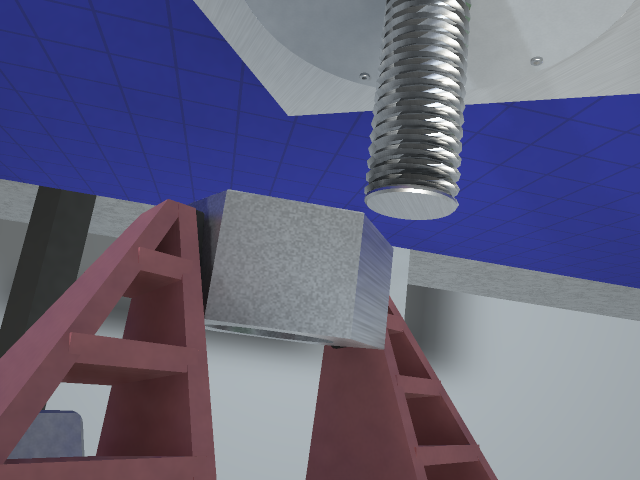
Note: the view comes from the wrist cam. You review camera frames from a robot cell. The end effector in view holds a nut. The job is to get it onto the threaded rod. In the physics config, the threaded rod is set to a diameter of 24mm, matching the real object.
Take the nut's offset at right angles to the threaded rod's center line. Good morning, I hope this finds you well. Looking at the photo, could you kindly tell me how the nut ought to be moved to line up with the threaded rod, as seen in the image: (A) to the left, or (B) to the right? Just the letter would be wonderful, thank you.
B

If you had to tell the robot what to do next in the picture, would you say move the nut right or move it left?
I'd say move it right.

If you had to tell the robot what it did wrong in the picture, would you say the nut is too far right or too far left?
I'd say it's too far left.

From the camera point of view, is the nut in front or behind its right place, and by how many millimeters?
In front, 27 mm
